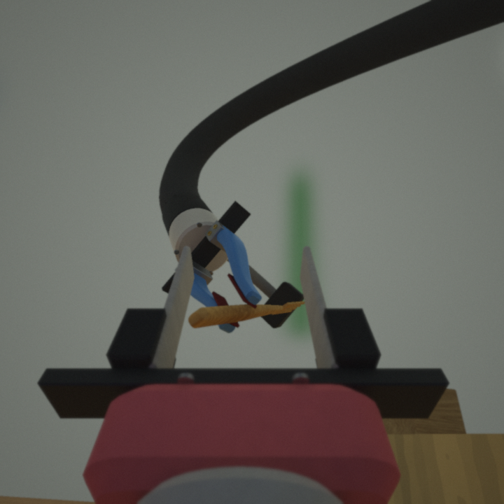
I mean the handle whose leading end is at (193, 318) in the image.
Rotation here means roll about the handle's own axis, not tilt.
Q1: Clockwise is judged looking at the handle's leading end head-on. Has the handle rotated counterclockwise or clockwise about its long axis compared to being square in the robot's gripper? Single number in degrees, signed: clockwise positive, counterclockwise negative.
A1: 18
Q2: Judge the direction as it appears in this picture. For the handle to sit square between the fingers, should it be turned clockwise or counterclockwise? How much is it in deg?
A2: 18° counterclockwise
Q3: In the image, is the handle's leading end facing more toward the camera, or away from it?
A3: Toward
